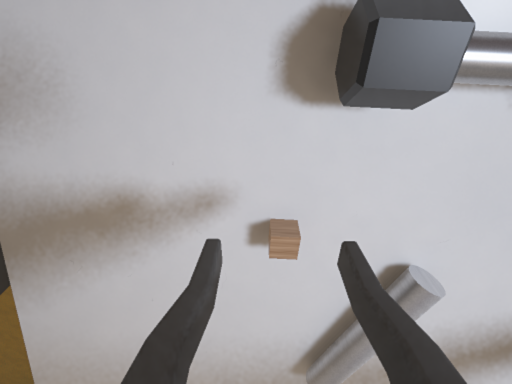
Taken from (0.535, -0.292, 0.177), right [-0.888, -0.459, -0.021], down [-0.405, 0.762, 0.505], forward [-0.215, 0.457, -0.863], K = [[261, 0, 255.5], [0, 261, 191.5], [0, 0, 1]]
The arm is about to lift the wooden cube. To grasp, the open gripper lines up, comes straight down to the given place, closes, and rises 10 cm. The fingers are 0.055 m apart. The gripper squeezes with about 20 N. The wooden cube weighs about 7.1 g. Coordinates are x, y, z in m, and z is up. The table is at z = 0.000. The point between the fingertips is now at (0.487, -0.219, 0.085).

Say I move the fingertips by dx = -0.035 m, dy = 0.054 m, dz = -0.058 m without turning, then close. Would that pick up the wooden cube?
No

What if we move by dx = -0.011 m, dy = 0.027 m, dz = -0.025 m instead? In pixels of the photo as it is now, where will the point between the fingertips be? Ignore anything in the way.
(270, 259)

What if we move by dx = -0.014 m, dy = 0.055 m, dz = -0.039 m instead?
(254, 271)

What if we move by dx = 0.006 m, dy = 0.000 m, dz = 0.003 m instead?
(269, 253)

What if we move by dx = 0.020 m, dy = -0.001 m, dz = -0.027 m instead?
(246, 202)

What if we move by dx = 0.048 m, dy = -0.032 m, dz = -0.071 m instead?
(231, 107)

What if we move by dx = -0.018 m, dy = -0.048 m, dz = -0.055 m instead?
(343, 142)

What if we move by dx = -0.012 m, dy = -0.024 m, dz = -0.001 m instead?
(331, 224)

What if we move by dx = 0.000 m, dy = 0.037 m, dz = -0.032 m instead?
(248, 255)
